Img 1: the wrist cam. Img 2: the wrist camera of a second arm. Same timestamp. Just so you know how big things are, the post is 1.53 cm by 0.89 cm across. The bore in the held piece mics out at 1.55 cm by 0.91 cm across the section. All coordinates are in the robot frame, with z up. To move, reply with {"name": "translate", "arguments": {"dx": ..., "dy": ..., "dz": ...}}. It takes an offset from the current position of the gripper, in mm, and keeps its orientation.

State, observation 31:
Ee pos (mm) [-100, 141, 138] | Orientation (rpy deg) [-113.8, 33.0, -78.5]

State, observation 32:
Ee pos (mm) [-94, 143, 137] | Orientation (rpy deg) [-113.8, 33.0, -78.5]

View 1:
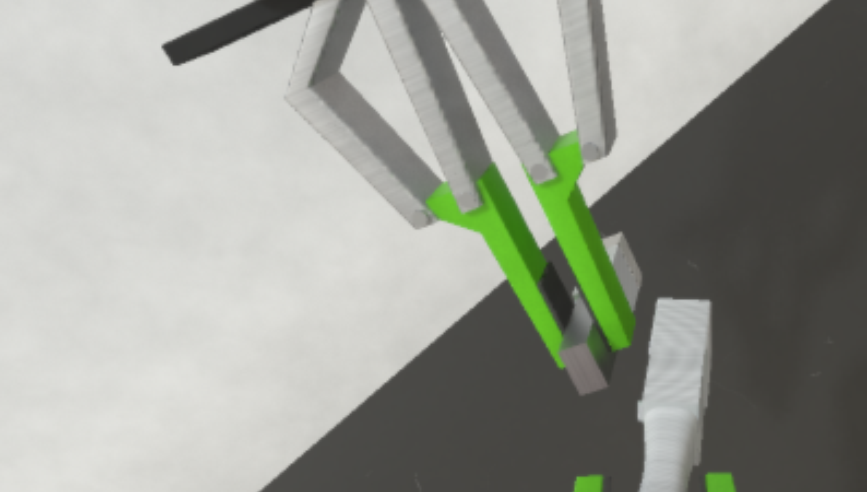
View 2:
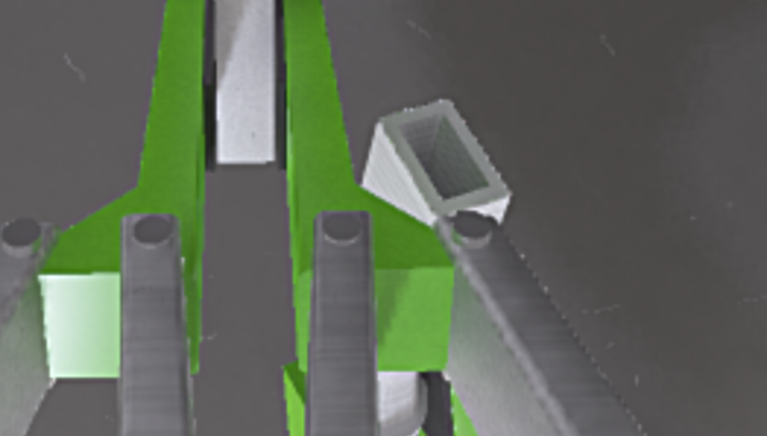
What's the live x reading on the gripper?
-94
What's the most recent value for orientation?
[-113.8, 33.0, -78.5]
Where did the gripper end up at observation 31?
[-100, 141, 138]
